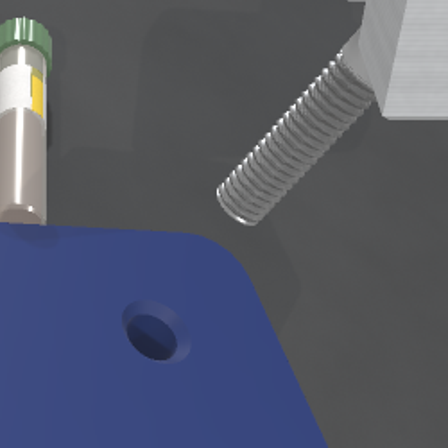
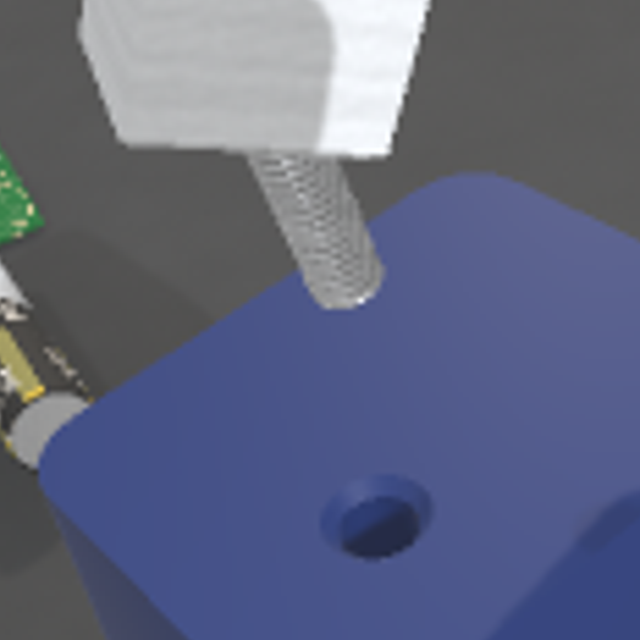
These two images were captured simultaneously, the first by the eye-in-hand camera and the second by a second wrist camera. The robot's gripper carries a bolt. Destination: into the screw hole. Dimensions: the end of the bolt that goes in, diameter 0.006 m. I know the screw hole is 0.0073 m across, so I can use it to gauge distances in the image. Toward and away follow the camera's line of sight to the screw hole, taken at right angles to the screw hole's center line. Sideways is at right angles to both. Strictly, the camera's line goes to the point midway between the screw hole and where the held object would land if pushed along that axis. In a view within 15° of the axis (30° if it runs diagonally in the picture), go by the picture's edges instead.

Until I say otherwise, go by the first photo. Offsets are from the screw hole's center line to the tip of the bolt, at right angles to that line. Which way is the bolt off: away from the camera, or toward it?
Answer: toward

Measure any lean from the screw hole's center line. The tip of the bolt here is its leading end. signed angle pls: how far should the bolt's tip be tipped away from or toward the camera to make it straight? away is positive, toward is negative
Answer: +9°

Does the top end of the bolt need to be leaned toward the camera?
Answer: Yes

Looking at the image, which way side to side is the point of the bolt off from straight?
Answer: Left

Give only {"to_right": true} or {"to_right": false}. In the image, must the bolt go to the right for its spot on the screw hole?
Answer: {"to_right": true}

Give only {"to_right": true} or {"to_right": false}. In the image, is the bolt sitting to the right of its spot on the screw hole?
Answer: {"to_right": false}
